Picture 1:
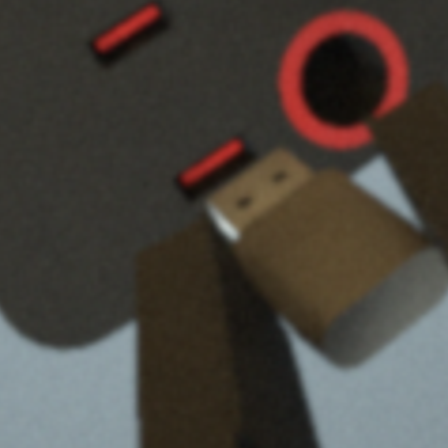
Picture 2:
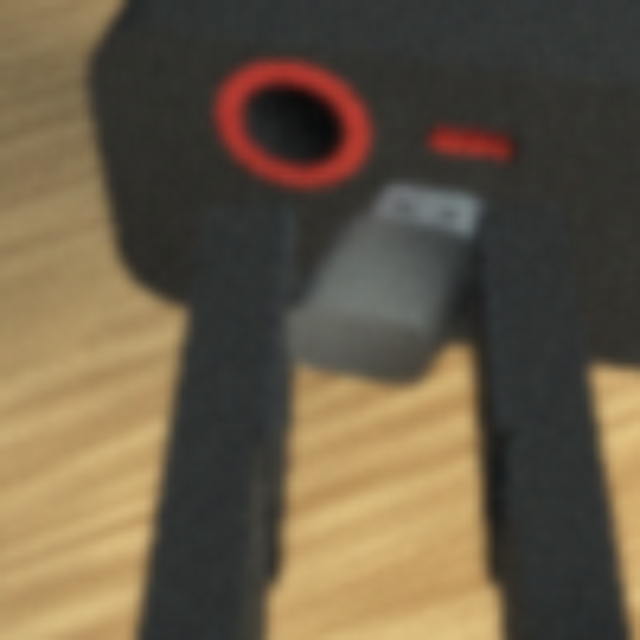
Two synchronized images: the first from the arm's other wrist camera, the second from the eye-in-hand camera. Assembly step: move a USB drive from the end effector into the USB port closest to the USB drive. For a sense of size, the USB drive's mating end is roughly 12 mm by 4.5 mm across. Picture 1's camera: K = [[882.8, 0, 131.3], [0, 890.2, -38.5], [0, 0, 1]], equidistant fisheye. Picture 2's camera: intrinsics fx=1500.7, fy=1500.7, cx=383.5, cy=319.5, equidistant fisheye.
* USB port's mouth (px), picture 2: [469, 146]
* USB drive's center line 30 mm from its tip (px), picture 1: [372, 294]
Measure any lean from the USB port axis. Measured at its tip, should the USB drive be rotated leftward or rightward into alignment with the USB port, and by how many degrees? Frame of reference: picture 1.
Rightward, 12°
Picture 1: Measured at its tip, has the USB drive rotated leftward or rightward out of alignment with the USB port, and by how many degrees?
Leftward, 12°
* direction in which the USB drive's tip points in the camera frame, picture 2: [0.27, -0.48, 0.83]
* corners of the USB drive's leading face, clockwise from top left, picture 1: [205, 200], [280, 146], [294, 171], [220, 224]
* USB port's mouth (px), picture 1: [216, 168]
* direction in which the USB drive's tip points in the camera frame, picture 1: [-0.30, -0.15, 0.94]
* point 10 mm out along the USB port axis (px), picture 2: [455, 197]
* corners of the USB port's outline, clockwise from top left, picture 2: [421, 125], [518, 137], [516, 166], [421, 154]
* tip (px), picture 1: [250, 185]
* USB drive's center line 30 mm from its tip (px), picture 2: [366, 330]
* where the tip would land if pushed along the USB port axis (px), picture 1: [229, 166]
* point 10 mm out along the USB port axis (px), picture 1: [230, 182]
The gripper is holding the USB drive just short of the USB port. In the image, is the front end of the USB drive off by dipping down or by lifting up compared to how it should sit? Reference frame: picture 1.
up
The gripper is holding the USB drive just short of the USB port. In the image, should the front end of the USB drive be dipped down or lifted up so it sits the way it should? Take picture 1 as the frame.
down
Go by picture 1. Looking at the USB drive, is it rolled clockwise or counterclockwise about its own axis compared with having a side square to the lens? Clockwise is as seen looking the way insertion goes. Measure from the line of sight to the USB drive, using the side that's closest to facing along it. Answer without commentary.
clockwise
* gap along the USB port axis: 0.013 m
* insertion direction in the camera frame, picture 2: [0.20, -0.71, 0.68]
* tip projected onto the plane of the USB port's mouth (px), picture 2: [455, 138]
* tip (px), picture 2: [436, 207]
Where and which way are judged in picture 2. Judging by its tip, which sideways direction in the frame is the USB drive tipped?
Right
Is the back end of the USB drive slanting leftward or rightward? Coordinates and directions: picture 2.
It slants leftward.
